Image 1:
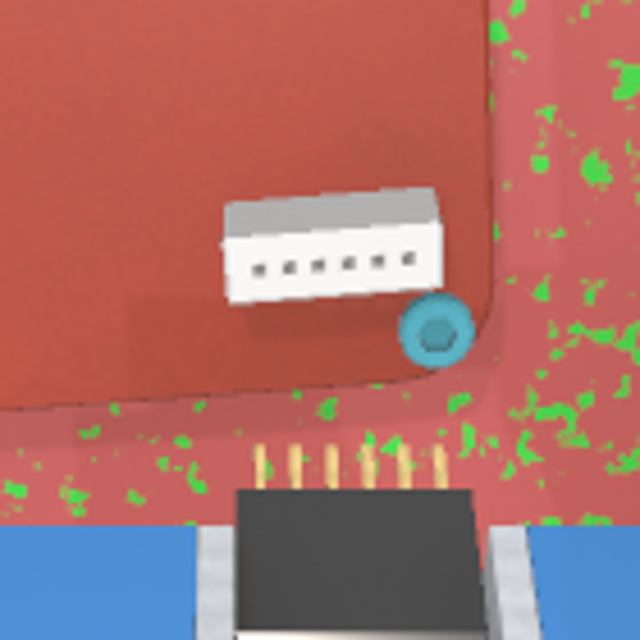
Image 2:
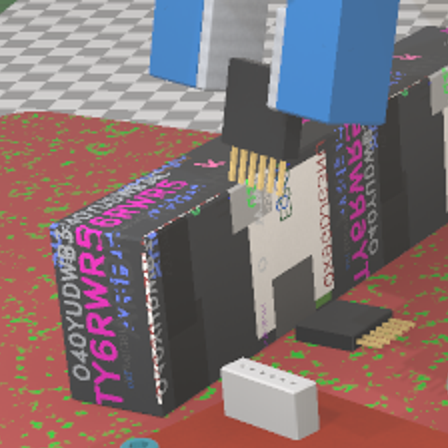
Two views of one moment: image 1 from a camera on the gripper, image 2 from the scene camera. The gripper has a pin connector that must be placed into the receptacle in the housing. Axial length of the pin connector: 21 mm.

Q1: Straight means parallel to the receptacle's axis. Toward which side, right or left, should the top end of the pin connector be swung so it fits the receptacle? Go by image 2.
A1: left

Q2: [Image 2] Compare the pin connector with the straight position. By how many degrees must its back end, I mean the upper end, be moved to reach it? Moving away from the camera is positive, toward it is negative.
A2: -9.4°

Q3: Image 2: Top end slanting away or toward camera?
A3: away

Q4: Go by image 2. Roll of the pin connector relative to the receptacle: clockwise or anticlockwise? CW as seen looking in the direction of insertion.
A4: clockwise

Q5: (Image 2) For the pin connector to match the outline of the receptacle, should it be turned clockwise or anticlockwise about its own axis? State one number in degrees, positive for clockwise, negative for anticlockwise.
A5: -5.0

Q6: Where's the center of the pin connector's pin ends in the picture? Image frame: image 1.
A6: (349, 449)

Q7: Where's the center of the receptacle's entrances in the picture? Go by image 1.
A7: (333, 265)

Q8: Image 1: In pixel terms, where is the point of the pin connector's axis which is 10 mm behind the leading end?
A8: (354, 543)

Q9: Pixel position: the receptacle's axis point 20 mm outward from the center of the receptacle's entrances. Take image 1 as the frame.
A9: (341, 359)

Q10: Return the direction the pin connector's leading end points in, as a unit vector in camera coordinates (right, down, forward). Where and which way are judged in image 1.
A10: [0.00, -0.71, 0.70]

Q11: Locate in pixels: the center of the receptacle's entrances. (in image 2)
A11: (267, 373)

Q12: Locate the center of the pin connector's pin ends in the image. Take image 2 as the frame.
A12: (255, 187)

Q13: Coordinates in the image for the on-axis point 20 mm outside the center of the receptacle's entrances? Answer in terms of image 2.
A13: (259, 268)

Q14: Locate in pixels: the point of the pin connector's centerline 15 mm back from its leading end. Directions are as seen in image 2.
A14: (264, 99)

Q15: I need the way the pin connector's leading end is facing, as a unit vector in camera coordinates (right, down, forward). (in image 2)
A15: [-0.13, 0.94, 0.32]

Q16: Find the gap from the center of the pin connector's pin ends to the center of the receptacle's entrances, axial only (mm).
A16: 34.5

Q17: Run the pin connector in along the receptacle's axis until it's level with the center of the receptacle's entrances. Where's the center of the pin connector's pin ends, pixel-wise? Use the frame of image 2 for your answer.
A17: (270, 372)

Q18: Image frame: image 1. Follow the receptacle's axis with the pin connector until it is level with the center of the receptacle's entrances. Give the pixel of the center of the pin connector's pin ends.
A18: (335, 273)
